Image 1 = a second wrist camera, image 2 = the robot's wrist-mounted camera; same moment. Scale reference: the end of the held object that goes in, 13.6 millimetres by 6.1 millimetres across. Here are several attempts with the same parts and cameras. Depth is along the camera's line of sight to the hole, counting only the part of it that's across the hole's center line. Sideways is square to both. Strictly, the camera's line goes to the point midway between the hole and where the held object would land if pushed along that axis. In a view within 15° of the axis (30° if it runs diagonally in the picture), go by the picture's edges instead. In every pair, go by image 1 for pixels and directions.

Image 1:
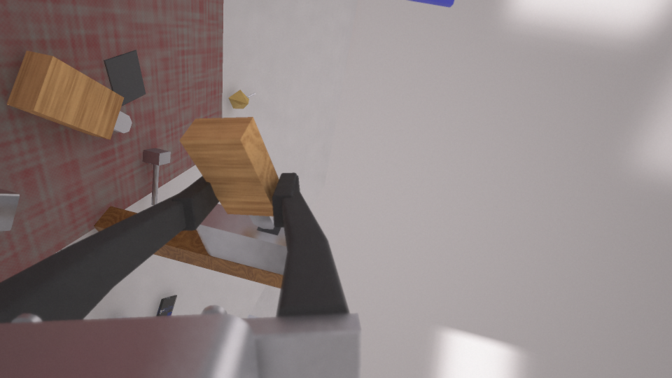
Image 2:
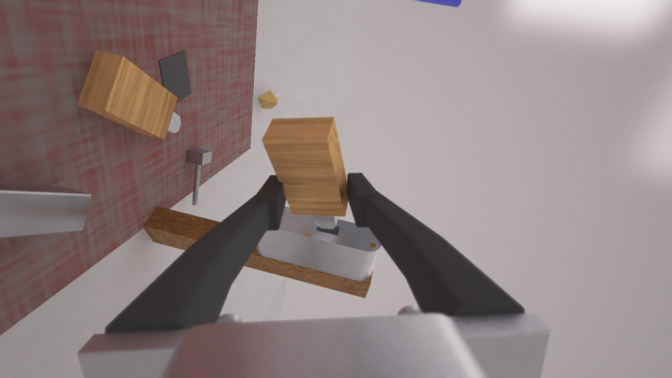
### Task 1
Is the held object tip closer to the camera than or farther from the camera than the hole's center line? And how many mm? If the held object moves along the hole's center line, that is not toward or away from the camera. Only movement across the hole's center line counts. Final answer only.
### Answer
0.2 mm closer
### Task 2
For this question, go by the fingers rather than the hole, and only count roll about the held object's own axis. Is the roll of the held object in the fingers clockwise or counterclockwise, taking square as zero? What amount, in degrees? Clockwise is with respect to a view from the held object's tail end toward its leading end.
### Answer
14° clockwise
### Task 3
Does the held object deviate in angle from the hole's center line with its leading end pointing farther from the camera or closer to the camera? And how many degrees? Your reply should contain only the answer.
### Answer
7° closer
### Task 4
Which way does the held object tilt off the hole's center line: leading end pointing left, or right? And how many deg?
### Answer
12° right
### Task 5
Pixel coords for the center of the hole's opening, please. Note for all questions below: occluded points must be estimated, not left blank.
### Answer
(269, 228)
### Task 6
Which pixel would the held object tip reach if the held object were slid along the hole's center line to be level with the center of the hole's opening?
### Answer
(269, 228)
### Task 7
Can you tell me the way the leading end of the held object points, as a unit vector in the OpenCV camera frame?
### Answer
[0.17, 0.67, 0.73]

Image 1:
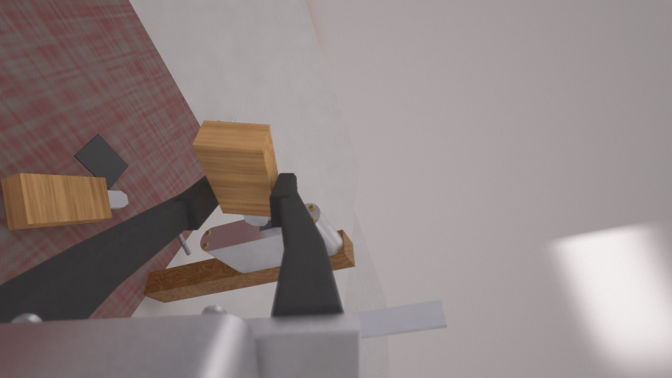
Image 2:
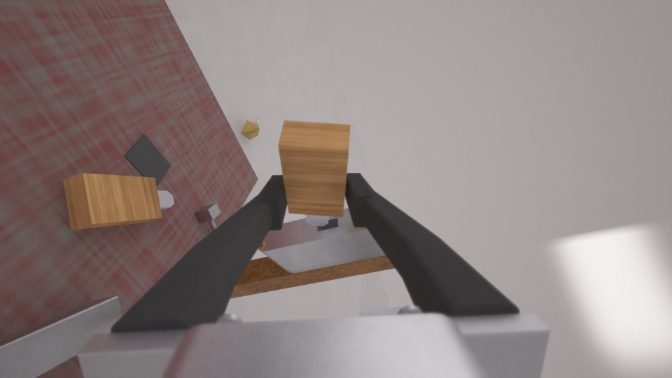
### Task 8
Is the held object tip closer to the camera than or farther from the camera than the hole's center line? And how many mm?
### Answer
3.9 mm farther
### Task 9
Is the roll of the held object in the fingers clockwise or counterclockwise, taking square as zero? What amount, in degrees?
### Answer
7° clockwise
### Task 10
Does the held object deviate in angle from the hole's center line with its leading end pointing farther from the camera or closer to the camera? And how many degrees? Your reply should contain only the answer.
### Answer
14° farther
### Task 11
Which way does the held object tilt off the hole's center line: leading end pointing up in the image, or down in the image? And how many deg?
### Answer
16° down
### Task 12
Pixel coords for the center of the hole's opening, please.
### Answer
(269, 224)
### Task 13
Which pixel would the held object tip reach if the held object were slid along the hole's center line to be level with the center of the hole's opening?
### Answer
(261, 226)
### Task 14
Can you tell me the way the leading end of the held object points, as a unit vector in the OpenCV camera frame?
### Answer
[-0.02, 0.60, 0.80]

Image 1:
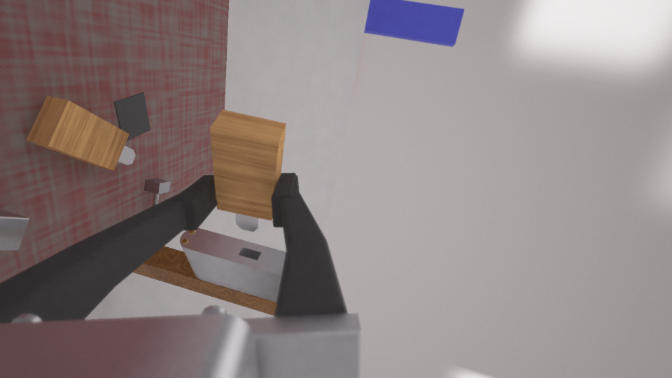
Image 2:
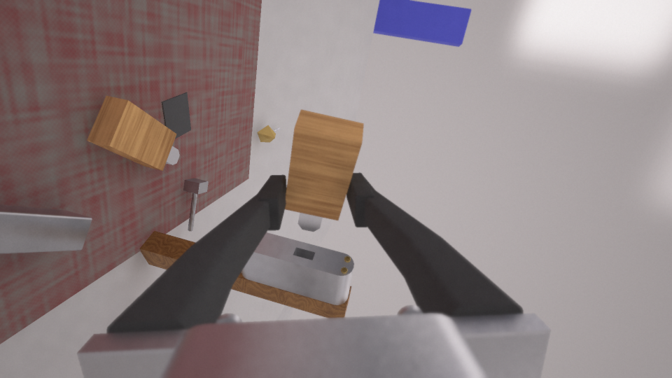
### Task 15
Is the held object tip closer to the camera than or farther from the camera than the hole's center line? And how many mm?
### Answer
1.8 mm closer
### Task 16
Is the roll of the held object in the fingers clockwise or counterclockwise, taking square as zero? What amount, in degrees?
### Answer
10° clockwise
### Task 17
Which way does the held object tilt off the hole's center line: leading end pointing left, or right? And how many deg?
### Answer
7° left
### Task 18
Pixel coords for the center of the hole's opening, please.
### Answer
(250, 253)
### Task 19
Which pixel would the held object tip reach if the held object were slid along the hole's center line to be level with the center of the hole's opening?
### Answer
(253, 254)
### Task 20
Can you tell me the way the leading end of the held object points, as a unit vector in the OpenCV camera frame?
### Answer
[-0.18, 0.70, 0.69]
